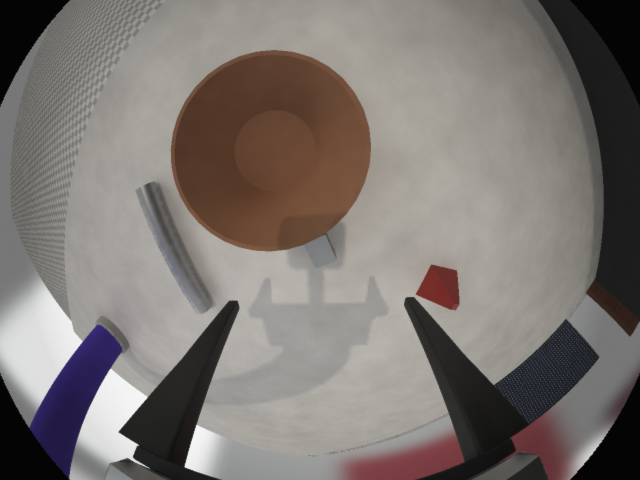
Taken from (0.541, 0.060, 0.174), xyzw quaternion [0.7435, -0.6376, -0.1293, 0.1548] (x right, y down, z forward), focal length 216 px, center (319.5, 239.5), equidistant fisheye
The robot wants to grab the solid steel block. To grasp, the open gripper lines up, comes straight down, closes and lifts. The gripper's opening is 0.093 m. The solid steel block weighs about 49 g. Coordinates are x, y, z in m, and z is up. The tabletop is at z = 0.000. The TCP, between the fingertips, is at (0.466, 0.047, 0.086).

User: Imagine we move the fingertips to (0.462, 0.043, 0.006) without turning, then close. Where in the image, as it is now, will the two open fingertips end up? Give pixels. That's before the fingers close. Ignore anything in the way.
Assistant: (272, 249) and (377, 247)

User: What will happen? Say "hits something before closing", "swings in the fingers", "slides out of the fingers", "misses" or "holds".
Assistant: holds

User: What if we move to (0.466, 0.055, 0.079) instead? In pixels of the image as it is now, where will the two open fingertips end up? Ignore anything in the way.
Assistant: (230, 294) and (389, 293)

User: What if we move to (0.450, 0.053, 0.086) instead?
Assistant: (231, 320) and (386, 320)
